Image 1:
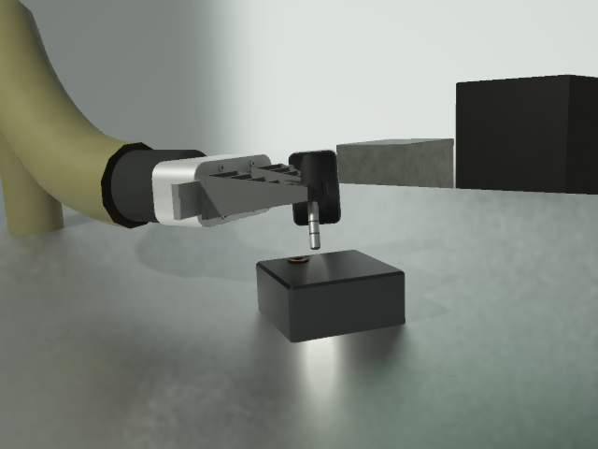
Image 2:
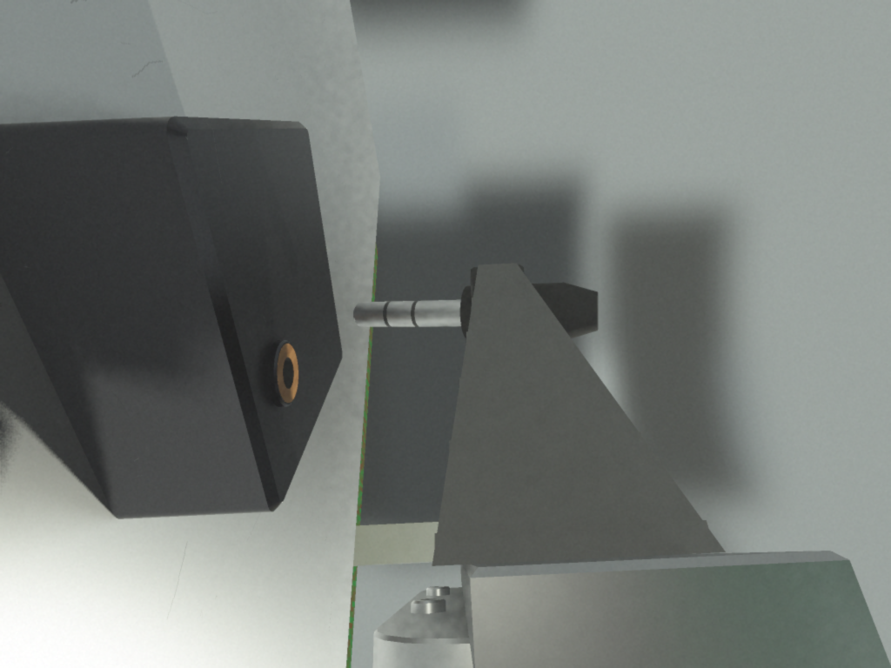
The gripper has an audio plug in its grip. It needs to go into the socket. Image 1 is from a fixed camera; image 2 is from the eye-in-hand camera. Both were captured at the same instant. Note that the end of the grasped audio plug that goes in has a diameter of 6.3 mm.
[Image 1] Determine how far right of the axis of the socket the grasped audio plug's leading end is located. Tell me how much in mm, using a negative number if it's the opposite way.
11.1
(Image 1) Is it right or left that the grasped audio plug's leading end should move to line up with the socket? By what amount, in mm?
left, 11.1 mm
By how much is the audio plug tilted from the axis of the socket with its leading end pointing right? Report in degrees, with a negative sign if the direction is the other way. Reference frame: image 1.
1.1
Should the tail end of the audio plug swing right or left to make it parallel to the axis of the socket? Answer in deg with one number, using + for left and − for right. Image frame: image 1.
-1.1
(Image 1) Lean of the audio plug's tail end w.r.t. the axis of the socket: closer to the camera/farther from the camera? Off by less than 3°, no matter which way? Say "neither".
farther
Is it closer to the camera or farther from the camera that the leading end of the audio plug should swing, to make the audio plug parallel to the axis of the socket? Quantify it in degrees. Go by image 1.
farther, 20.2°
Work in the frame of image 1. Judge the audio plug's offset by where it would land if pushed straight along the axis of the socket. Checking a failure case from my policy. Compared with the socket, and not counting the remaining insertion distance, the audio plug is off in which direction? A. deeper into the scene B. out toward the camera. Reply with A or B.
B
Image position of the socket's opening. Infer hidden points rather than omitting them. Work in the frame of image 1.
[298, 258]
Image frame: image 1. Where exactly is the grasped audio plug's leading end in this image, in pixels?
[315, 249]
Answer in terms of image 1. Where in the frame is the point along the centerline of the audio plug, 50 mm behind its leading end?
[310, 170]
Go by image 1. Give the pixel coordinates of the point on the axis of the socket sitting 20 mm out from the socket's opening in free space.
[296, 228]
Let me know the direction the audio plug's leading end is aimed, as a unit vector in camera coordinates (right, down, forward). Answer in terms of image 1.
[0.06, 0.98, -0.17]
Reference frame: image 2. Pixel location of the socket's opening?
[288, 373]
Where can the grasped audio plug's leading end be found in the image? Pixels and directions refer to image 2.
[357, 314]
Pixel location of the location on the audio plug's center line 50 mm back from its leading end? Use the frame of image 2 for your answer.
[554, 311]
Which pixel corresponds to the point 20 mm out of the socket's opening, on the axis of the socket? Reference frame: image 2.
[383, 368]
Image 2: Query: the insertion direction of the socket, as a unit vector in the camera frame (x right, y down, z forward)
[-1.00, 0.05, 0.00]
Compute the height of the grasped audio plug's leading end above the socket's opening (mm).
10.9 mm
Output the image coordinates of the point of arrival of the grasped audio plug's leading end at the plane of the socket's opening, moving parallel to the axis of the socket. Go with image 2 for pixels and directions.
[315, 316]
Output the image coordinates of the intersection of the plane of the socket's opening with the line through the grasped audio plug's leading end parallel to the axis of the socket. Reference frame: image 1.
[316, 266]
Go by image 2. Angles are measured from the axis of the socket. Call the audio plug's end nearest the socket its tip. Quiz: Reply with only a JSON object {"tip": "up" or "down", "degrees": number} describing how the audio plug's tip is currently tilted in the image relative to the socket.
{"tip": "up", "degrees": 2.7}
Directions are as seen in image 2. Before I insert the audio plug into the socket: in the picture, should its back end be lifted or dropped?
Lifted
